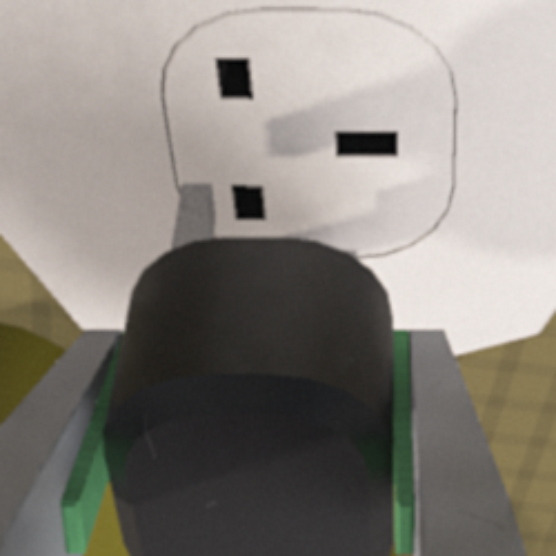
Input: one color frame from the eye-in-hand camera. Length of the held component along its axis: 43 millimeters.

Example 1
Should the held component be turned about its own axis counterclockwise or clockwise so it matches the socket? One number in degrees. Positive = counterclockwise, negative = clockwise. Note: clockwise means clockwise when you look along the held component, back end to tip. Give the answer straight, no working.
1
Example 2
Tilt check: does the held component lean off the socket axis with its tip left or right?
Left
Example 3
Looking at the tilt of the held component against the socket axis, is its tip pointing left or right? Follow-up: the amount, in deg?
2° left
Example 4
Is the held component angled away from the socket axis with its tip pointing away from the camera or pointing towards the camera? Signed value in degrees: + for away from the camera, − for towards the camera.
1
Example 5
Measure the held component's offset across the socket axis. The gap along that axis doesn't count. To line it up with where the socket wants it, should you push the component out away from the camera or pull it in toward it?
Pull in
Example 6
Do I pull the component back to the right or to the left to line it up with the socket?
right
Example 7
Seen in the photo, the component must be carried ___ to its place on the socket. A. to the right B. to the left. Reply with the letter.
A
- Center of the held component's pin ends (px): (274, 257)
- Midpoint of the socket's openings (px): (311, 143)
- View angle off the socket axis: 40°
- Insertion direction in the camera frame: [0.03, -0.67, 0.74]
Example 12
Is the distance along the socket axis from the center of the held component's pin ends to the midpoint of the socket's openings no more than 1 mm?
No
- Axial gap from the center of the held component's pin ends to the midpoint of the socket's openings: 7.1 mm
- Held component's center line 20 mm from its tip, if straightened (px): (260, 367)
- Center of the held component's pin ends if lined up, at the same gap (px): (307, 178)
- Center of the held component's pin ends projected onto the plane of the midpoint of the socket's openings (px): (279, 222)
